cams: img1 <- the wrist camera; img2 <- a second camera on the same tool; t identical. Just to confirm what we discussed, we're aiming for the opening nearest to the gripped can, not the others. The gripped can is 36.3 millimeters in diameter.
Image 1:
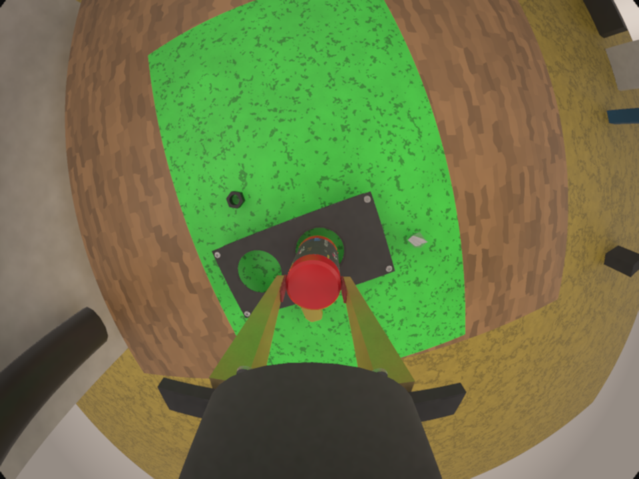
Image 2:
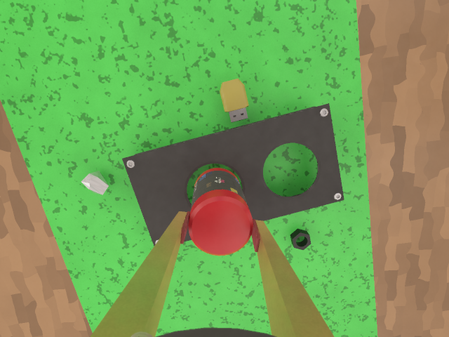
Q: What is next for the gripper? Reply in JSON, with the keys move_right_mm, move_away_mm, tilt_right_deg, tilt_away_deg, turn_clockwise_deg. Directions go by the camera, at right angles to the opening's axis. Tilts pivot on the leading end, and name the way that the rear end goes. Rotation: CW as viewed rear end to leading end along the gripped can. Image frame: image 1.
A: {"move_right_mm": 1.6, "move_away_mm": -2.2, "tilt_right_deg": 1, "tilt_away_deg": 0, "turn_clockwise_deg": 0}
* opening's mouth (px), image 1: (319, 251)
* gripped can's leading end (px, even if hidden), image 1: (317, 254)
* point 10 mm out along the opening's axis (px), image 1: (319, 255)
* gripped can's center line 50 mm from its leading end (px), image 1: (314, 276)
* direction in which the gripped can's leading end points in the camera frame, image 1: [0.04, -0.25, 0.97]
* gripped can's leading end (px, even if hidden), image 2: (217, 189)
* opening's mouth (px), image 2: (214, 191)
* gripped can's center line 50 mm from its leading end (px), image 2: (219, 215)
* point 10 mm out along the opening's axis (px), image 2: (214, 195)
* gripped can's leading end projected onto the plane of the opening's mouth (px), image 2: (217, 188)
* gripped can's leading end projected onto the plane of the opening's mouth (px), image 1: (317, 253)
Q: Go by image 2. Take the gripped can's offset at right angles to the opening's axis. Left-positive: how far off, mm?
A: -2.1 mm
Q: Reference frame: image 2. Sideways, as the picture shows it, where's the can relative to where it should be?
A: Too far right
